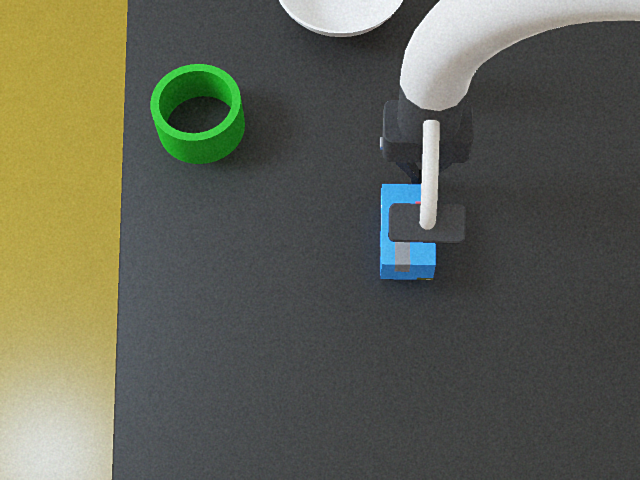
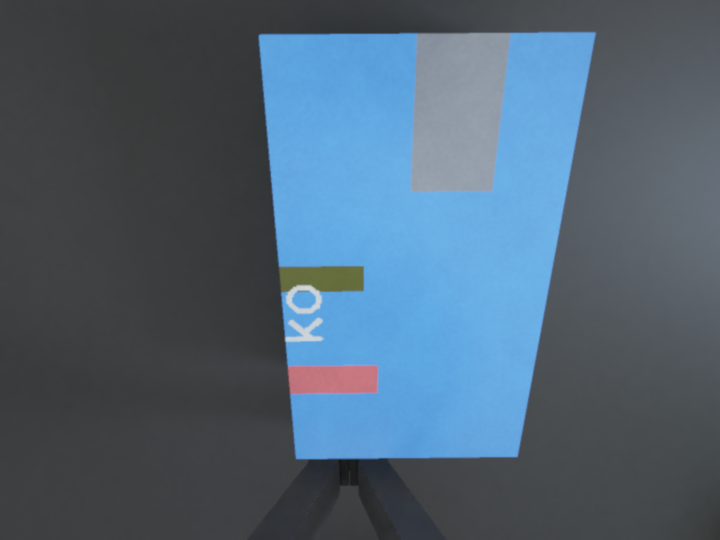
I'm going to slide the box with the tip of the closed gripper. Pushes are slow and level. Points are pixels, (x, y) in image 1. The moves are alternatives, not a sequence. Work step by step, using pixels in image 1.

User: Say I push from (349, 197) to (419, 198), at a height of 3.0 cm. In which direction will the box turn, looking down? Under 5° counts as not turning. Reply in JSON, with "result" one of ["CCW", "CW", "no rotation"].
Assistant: Center of mass: (407, 231)
Looking along the push, its line passes 3.1 cm left of the center of mass.
Pushing on the left turns it clockwise.
Answer: {"result": "CW"}

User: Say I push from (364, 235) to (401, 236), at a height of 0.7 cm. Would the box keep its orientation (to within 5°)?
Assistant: Center of mass: (407, 231)
The line of the push goes through the center of mass.
That leaves almost no lever to turn it.
Answer: Yes
